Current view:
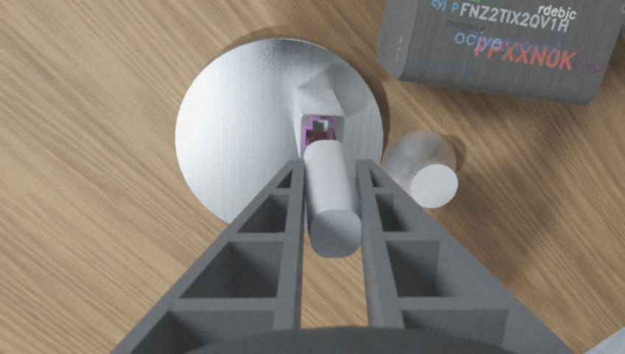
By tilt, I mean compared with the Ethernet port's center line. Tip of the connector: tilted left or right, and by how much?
Right by 4°
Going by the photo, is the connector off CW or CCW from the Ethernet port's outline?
It's off 4° CCW.
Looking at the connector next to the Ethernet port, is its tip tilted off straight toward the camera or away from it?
Its tip is tilted off toward the camera.
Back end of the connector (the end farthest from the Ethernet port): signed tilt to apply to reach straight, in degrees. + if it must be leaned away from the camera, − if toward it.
-5°
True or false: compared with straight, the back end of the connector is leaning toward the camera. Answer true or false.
false
